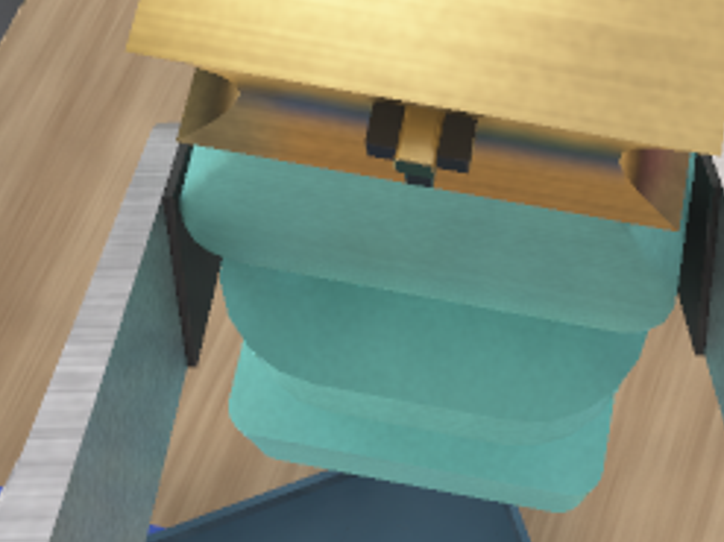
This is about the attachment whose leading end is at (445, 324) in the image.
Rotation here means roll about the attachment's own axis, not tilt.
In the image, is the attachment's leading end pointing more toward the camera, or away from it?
away
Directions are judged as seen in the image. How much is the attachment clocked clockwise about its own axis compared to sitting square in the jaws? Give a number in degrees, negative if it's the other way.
12
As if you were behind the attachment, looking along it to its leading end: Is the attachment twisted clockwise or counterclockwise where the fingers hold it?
clockwise
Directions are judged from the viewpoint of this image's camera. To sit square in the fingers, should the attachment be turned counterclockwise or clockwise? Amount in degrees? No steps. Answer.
counterclockwise, 12°
